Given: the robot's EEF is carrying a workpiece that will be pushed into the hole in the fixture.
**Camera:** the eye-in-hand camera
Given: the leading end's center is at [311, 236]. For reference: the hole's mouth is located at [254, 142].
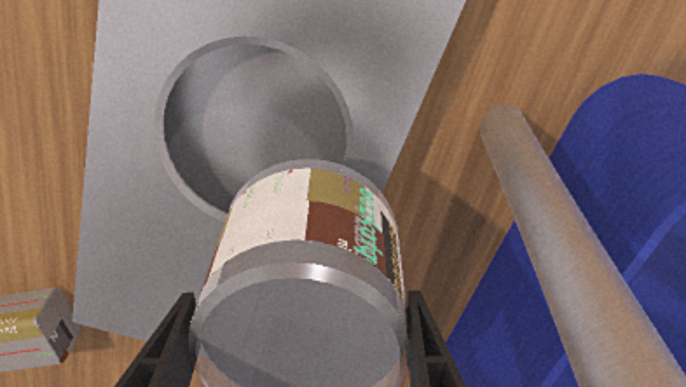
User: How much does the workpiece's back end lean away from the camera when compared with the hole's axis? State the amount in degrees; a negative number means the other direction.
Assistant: -1
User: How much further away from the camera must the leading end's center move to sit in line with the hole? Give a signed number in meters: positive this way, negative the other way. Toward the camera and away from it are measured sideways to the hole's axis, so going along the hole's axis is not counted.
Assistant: -0.0159
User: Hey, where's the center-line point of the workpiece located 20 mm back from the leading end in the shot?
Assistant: [306, 279]
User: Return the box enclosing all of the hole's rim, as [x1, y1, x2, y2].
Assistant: [162, 45, 346, 223]
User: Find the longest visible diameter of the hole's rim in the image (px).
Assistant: 189
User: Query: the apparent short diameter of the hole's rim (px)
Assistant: 172
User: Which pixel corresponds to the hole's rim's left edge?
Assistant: [162, 122]
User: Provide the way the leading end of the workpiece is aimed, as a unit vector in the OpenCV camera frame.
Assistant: [0.04, -0.62, 0.78]
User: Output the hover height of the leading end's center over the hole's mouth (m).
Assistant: 0.0141
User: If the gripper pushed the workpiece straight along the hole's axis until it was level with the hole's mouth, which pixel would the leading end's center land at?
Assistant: [314, 210]
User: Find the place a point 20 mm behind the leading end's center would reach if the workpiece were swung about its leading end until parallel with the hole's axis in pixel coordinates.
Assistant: [306, 279]
